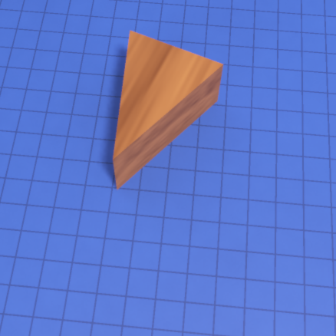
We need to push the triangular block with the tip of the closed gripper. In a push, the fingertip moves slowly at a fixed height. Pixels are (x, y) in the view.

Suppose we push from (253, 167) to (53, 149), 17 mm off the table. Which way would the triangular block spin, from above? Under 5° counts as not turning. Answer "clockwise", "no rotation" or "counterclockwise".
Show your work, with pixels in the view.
In the view, it goes mostly left.
The center of mass is at (156, 100). Projected to the push's height, it's at (156, 94).
The push's line passes below the center of mass.
Pushing left, below the center of mass, turns it clockwise.
Answer: clockwise
